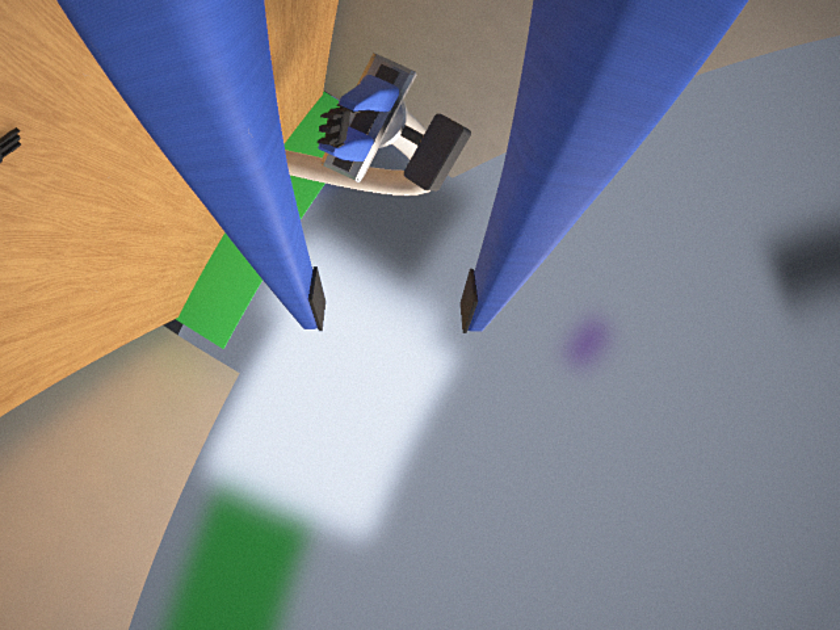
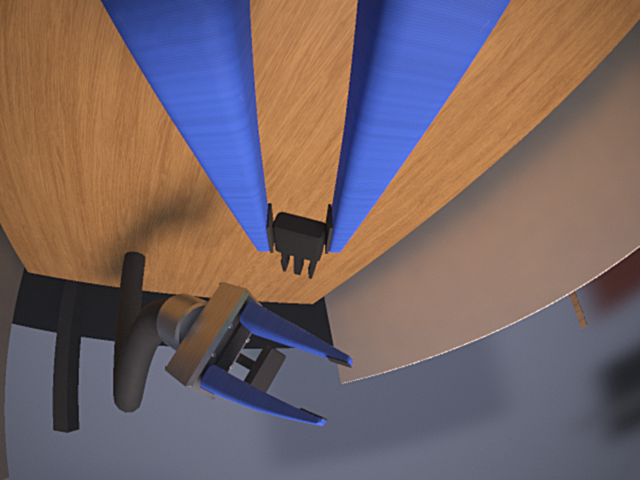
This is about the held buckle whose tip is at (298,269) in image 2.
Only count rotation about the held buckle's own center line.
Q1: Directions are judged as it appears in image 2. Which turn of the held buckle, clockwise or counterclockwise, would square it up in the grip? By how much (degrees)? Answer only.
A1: counterclockwise, 16.2 degrees

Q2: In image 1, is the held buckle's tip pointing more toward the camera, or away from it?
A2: toward

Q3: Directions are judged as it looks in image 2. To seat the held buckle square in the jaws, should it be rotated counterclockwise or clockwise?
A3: counterclockwise

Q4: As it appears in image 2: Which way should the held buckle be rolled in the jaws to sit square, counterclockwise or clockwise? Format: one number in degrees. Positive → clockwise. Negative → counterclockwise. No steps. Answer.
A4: -16.2

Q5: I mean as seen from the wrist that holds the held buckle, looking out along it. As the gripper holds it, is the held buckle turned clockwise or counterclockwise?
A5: clockwise
